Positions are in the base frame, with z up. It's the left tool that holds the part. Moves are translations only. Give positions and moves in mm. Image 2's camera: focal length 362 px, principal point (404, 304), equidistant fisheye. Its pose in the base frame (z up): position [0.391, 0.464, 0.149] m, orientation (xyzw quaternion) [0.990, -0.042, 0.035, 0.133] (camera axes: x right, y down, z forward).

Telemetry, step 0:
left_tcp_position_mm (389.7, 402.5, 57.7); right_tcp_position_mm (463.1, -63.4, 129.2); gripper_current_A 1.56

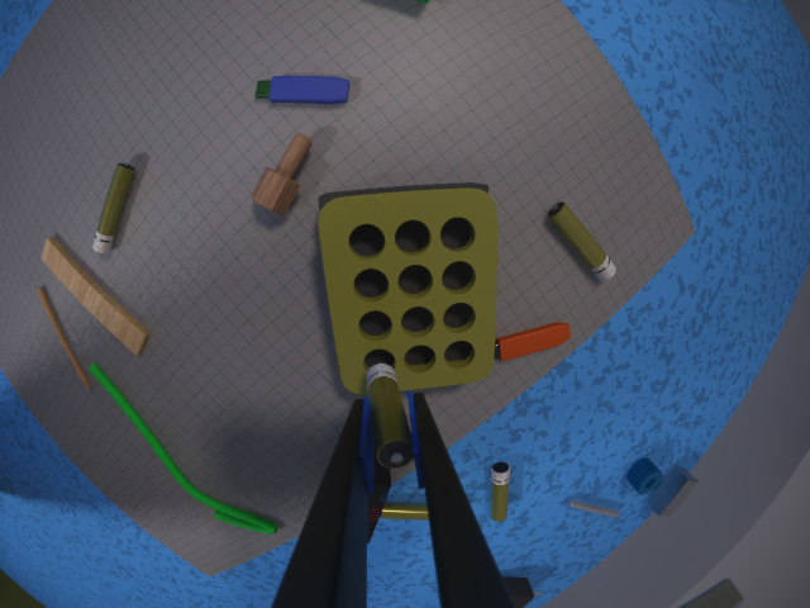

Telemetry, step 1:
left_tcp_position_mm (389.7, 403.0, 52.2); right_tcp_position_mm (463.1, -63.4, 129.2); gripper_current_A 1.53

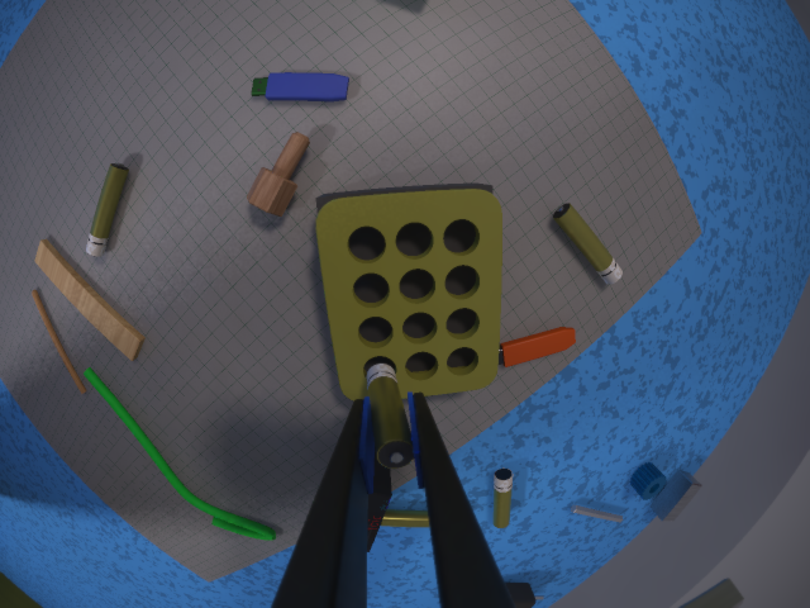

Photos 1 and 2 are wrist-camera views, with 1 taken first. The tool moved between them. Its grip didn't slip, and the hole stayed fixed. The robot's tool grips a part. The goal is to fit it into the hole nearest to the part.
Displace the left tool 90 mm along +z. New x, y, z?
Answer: (389.7, 403.0, 142.2)

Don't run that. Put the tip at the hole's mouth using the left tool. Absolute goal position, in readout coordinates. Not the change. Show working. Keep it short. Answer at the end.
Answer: Now at (389.7, 403.0, 52.2)
Move by (-0.2, 0.7, -3.0)
x: 389.7 - 0.2 = 389.5
y: 403.0 + 0.7 = 403.7
z: 52.2 - 3.0 = 49.2
So: (389.5, 403.7, 49.2)

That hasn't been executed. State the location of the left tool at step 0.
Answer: (389.7, 402.5, 57.7)
